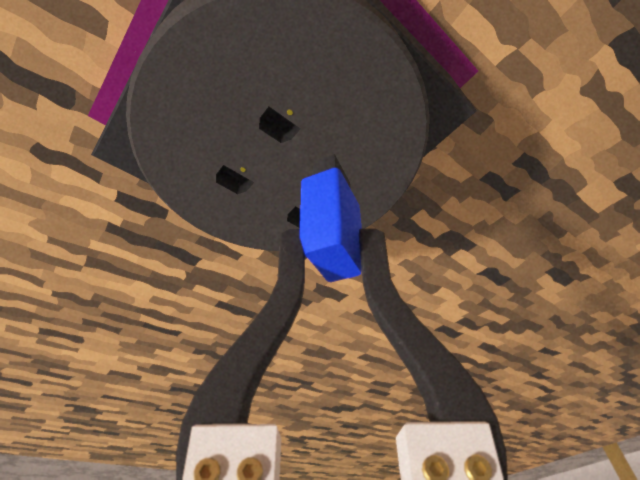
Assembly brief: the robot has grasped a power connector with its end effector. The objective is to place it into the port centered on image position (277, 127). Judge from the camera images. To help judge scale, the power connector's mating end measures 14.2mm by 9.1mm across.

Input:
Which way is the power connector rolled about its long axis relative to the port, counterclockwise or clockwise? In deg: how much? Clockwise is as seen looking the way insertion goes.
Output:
Clockwise, 24.6 deg
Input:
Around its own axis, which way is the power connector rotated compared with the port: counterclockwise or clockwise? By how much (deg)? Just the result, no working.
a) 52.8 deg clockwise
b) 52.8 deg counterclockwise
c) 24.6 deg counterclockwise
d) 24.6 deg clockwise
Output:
d
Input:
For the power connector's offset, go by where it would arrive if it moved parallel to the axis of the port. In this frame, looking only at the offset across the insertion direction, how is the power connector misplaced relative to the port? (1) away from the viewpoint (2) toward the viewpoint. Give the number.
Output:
1
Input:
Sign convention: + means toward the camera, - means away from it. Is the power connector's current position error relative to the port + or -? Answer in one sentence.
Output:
The error is -.
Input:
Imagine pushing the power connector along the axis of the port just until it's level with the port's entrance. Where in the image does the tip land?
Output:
[324, 136]
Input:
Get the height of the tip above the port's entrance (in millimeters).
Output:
23.8 mm
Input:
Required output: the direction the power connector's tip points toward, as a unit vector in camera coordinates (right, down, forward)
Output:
[-0.01, -0.78, 0.62]
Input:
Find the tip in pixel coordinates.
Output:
[330, 172]
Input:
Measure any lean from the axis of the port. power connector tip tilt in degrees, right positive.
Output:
4.1
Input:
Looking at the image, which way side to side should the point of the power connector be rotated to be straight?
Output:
Left
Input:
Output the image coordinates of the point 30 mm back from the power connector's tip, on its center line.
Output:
[333, 239]
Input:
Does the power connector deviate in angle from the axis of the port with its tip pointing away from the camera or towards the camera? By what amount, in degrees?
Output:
Towards, 5.7 deg
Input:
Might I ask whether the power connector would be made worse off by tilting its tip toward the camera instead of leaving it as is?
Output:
Yes
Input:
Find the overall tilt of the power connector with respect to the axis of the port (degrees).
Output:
7.0 deg
